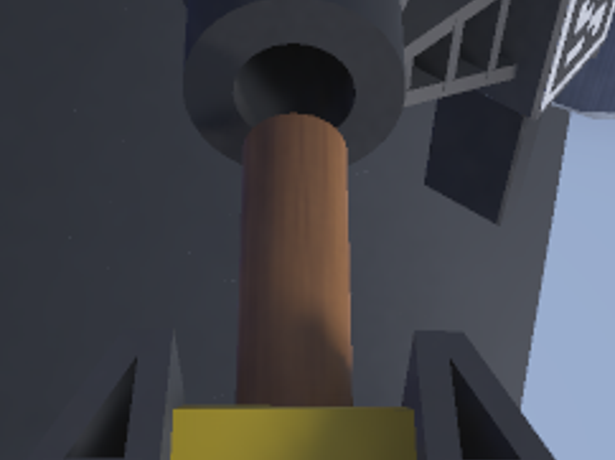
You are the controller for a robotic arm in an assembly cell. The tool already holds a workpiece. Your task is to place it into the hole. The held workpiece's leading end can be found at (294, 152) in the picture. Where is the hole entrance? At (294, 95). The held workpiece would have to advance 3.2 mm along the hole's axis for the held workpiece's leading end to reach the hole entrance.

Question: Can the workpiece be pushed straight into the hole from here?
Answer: Not yet. Swing the workpiece's tail end 2.1° towards the camera, pivoting on its tip. Shift the workpiece 2.5 mm towards the camera. Then push it straight in.
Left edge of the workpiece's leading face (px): (242, 152)
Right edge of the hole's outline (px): (355, 95)
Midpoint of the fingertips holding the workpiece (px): (294, 385)
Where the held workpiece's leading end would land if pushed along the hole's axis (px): (294, 121)
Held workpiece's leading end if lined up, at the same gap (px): (294, 126)
